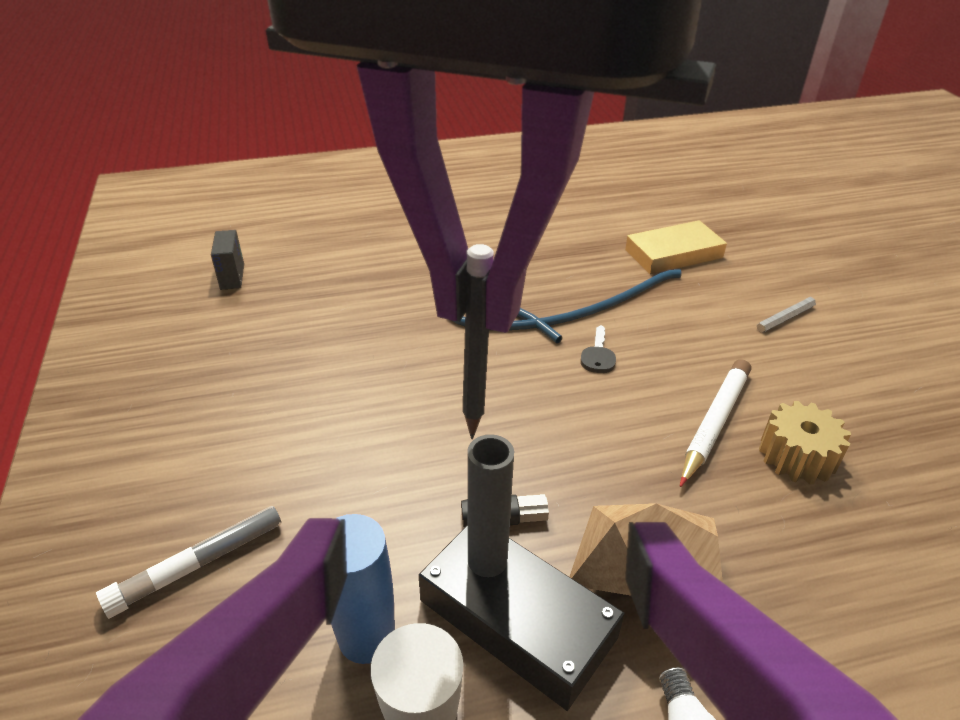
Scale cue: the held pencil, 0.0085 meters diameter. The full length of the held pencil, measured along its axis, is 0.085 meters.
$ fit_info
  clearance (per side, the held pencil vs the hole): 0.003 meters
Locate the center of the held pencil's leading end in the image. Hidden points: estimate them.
[472, 438]
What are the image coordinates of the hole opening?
[490, 451]
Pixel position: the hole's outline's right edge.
[509, 451]
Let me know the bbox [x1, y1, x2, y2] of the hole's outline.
[472, 438, 509, 465]
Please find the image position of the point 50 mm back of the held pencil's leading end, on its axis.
[476, 337]
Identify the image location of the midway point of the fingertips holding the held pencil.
[478, 312]
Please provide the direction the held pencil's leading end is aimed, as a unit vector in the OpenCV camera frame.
[-0.03, 0.77, 0.64]
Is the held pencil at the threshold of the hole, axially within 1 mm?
no
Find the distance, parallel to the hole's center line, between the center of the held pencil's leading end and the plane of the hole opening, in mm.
3.7 mm
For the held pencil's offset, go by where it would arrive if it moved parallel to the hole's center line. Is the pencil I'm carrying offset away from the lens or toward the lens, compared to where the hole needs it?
It's offset away from the lens.
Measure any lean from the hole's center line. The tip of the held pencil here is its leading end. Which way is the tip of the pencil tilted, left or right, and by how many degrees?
Left, 2 degrees
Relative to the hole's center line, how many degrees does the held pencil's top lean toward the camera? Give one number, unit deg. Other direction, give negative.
-1
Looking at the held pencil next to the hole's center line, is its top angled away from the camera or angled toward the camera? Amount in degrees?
away, 1 deg
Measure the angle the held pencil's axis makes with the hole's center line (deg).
2 deg
